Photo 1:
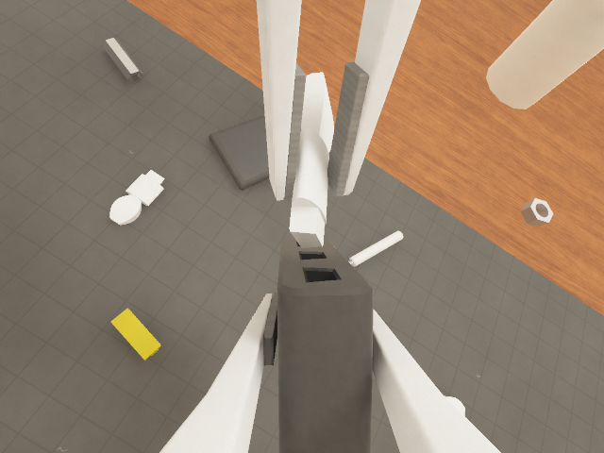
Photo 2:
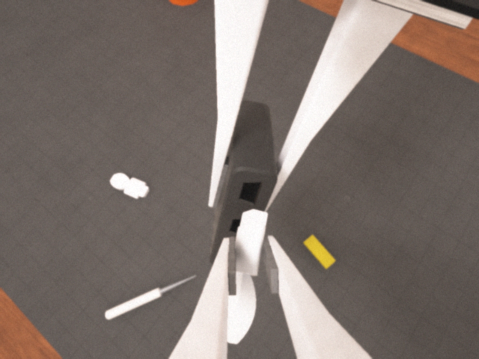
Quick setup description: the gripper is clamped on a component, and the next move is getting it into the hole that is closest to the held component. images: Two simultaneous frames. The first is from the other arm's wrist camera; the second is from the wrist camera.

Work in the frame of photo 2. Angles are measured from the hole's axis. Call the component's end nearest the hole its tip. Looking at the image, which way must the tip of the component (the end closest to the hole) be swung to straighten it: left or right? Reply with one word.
left
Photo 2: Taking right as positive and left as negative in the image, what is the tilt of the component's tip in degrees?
11°
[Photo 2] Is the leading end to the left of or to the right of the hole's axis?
right
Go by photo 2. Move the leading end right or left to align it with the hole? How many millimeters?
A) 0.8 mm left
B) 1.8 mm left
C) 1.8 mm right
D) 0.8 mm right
B
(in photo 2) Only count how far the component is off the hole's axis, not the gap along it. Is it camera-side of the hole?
No.
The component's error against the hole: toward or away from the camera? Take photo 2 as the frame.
Away
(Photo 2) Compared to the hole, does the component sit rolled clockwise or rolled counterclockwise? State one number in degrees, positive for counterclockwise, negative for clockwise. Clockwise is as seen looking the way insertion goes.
-16
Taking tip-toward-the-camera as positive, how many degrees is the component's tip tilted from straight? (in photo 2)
24 degrees
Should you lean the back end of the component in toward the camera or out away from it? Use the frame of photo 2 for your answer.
toward
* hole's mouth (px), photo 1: [320, 273]
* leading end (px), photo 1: [307, 240]
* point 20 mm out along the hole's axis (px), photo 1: [321, 189]
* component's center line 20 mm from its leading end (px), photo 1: [313, 169]
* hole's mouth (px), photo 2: [249, 193]
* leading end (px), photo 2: [254, 212]
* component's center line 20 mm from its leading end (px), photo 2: [244, 259]
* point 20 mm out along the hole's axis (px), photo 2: [249, 230]
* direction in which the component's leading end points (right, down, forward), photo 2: [0.21, -0.91, 0.35]
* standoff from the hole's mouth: 7.5 mm
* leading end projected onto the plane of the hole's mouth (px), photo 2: [253, 200]
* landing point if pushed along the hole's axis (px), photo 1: [307, 270]
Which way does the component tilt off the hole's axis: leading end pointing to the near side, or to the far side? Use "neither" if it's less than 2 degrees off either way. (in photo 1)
near side
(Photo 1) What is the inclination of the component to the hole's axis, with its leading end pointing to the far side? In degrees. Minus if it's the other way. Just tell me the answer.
-26
